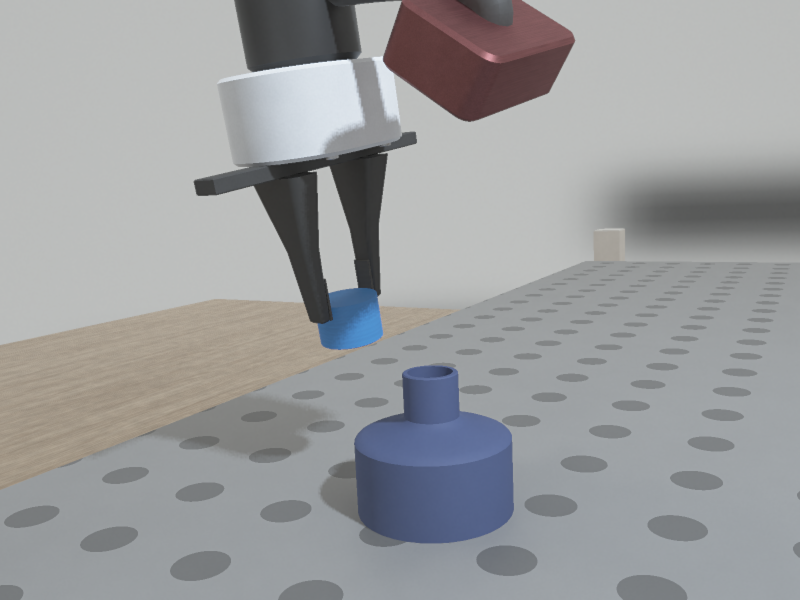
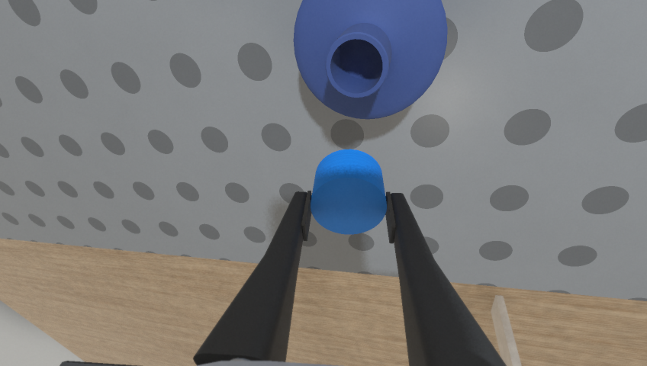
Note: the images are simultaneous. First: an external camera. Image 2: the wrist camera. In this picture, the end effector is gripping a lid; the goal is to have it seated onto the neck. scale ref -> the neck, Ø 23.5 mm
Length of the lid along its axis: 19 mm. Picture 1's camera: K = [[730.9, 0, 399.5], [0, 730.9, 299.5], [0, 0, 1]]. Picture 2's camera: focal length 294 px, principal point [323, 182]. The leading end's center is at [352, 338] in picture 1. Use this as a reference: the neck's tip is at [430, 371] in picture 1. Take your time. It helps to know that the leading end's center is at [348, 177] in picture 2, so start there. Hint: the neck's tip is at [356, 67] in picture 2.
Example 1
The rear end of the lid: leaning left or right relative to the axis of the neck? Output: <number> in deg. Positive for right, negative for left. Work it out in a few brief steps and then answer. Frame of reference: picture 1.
Leading end at [352, 338]
10 mm back along its center line: [348, 317]
If it were straight, that would be at [350, 316]
The difference has a component of 2.2 px left
At about 2.23 px/mm, that's 2.2 / 2.23 = 1.0 mm
Its rear end leans asin(1.0 / 10) = 6° that way, so its leading end points right
Answer: -6

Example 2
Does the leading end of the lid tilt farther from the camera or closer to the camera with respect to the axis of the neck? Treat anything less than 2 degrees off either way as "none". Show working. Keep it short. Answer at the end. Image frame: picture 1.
If it were straight, the lid would be seen about 79° from end-on
It's seen about 71° from end-on
Its rear end leans 79 - 71 = 8° closer to the camera, so its leading end points farther from the camera
Answer: Farther

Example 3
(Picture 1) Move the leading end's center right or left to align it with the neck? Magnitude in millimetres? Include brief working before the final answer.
Leading end at [352, 338], neck at [430, 371]
Gap along the axis ≈ 10.5 mm
Pushed straight on, it lands at [353, 361]
Its miss has a component of 75.7 px left
Scale that way ≈ 2.3 px/mm
Offset = 75.7 / 2.3 = 32.9 mm
Answer: 32.9 mm right

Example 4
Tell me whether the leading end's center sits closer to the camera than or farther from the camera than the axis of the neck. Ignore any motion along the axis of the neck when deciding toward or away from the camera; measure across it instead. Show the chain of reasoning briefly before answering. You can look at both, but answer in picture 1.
Picture 1: leading end at [352, 338], neck at [430, 371]
Picture 2: leading end at [348, 177], neck at [356, 67]
Let g be the gap along the axis, d the offset away from picture 1's camera, and s the offset to the right in picture 1
s ≈ -33.0 mm
In picture 1 it looks 16.3 mm out along the axis: 0.97 g + 0.25 d + 0.01 s = 16.3
In picture 2 it looks 39.6 mm out along the axis: 0.3 g + 0.86 d - 0.4 s = 39.6
Solving: g = 10.1 mm, d = 27.2 mm
Answer: Farther
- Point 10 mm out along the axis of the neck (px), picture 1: [429, 348]
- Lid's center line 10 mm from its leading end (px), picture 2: [348, 192]
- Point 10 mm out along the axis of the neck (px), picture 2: [351, 76]
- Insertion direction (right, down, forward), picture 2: [0.24, -0.59, 0.77]
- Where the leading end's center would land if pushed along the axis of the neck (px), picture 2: [352, 164]
